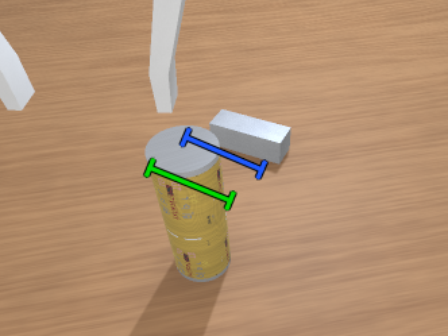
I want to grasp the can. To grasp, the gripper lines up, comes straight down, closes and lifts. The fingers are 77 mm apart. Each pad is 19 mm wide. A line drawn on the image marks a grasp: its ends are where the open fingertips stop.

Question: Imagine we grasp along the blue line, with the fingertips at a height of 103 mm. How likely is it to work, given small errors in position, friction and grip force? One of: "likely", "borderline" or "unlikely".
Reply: unlikely
